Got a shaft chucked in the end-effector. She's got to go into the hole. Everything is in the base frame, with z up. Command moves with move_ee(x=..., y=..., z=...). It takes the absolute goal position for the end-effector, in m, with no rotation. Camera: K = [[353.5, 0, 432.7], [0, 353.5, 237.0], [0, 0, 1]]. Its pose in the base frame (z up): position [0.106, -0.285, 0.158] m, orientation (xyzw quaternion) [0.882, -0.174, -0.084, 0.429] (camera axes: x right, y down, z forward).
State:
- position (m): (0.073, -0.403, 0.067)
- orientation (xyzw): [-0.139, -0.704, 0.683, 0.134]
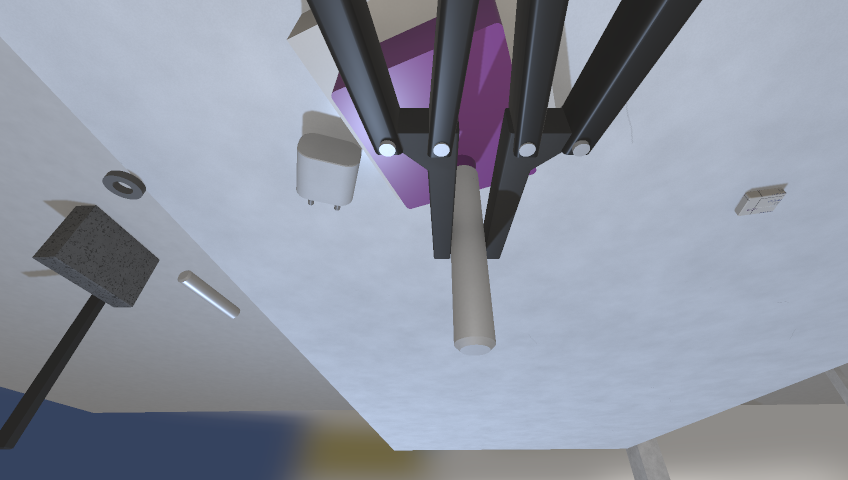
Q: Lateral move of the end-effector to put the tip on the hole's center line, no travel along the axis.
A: move_ee(x=0.072, y=-0.404, z=0.067)
